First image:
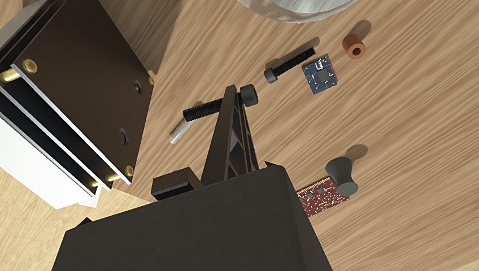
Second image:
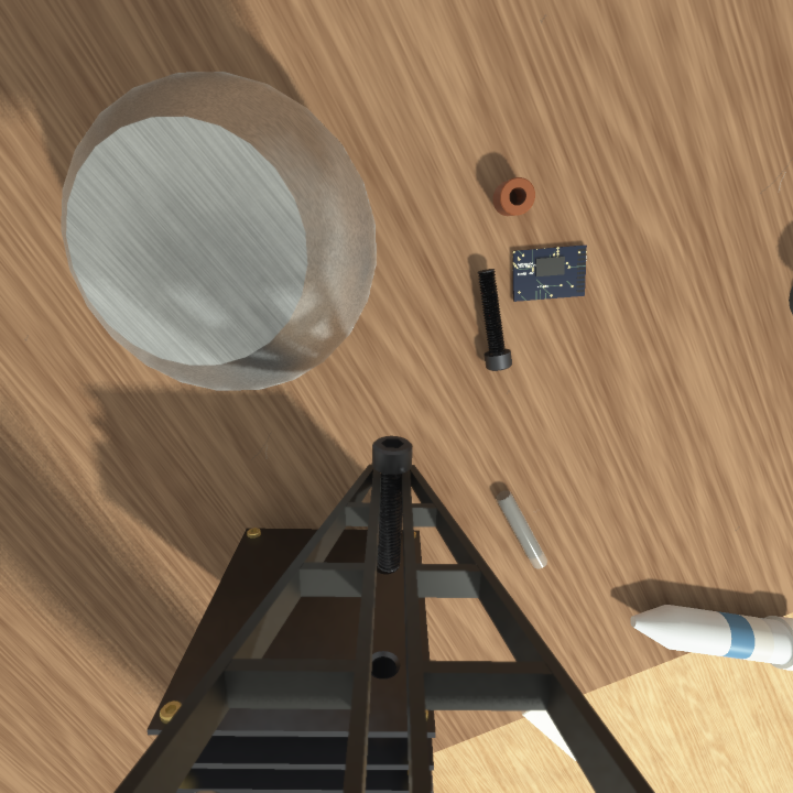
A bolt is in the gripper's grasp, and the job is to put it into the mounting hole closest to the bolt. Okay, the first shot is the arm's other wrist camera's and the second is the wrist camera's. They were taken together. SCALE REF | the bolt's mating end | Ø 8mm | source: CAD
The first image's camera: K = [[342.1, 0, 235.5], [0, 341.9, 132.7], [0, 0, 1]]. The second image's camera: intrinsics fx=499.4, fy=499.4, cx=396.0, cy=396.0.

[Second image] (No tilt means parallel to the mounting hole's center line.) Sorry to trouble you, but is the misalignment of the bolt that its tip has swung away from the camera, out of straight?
Yes

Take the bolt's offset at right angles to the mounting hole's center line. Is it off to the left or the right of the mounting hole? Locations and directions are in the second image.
right
